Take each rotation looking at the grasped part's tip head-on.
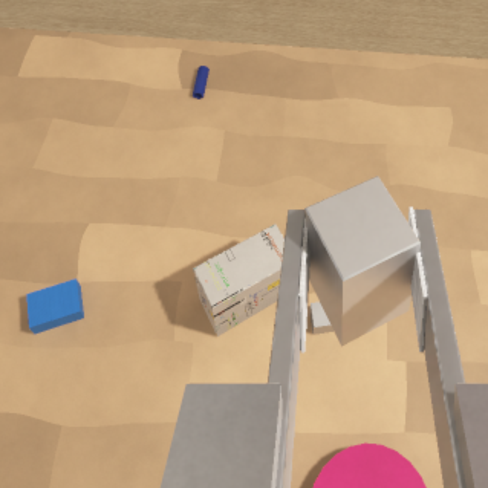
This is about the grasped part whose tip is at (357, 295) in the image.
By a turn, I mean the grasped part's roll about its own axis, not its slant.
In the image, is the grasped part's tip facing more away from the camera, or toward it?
Away
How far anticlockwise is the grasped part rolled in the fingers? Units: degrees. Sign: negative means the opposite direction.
-27
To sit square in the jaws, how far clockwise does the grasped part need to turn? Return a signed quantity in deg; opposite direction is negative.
-27
